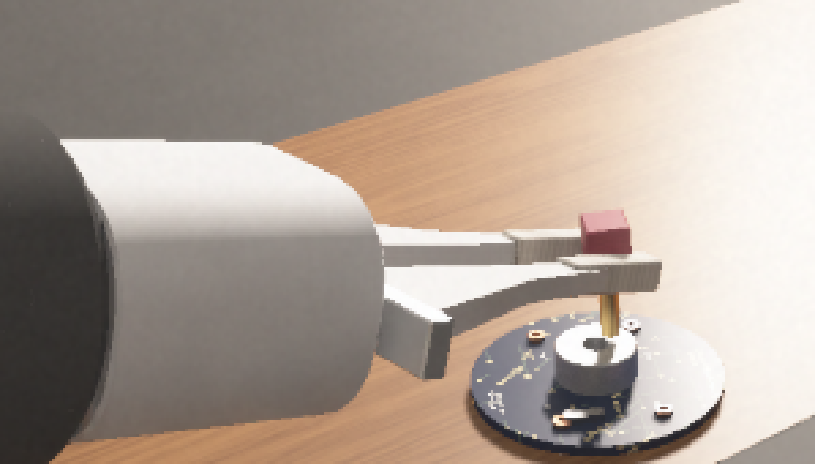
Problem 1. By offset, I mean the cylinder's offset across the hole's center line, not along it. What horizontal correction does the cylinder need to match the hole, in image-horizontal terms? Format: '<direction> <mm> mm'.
left 3.6 mm
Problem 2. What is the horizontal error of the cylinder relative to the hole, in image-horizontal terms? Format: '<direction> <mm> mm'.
right 3.6 mm
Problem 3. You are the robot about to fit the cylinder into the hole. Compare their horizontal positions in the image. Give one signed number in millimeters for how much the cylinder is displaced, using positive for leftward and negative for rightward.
-3.6 mm
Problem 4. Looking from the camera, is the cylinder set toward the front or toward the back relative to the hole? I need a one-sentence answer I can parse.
It is set toward the back.
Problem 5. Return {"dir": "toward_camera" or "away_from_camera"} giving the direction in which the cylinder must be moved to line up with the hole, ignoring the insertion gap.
{"dir": "toward_camera"}
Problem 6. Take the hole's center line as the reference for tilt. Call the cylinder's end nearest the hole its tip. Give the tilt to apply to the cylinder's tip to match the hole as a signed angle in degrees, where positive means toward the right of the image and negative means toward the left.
-2.1°
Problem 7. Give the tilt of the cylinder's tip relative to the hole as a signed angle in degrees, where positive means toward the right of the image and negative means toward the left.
+2.1°
